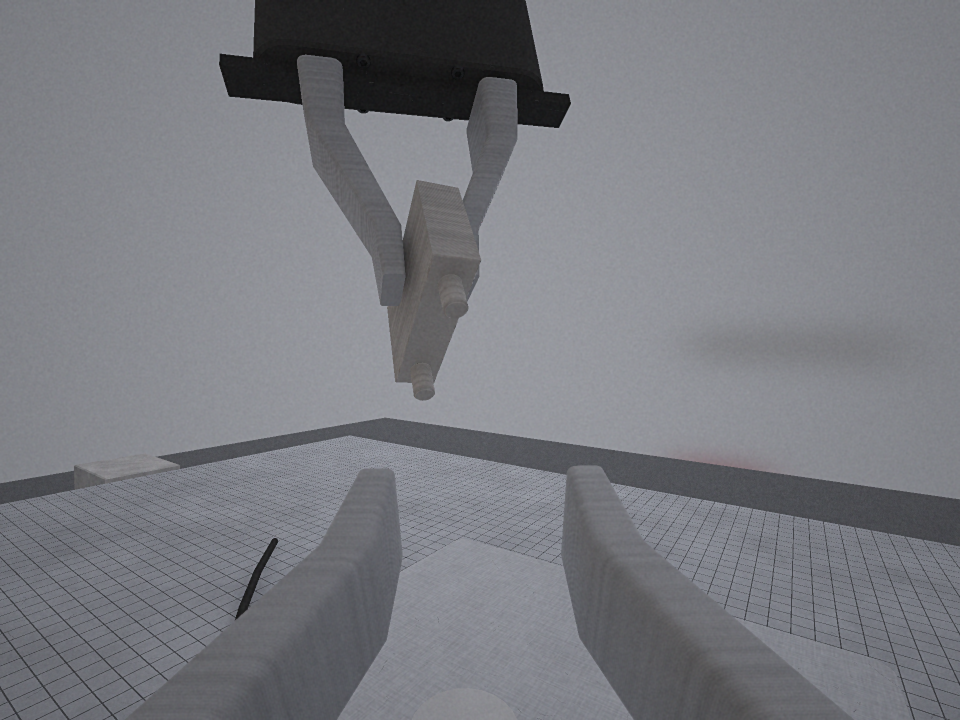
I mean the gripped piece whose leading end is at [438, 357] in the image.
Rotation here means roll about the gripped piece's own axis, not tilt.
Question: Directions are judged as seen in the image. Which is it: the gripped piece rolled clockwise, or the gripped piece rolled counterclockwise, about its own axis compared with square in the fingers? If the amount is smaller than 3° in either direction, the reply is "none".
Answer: Clockwise
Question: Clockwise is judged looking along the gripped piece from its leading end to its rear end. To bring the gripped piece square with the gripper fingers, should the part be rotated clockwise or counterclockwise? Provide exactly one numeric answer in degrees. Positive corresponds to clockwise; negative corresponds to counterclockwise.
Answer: -8
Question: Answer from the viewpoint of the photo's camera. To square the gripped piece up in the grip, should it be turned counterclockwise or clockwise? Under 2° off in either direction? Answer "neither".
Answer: Counterclockwise
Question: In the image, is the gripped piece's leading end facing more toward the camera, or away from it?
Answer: Toward
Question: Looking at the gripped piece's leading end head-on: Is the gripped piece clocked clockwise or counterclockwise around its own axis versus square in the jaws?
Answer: Clockwise
